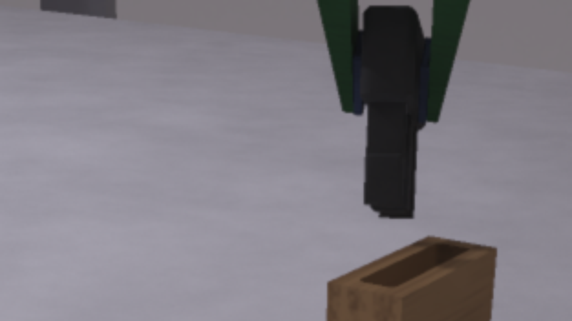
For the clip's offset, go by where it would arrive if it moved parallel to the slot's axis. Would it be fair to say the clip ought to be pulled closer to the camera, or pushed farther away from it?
pulled

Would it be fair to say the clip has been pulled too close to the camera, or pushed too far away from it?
pushed

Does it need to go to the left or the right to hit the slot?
right

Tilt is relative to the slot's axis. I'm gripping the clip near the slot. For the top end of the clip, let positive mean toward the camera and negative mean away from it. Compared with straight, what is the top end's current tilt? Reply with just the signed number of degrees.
-18.9

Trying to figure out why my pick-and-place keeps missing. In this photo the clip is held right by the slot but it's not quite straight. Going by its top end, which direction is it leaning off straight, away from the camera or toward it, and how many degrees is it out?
Away from the camera, 18.9°
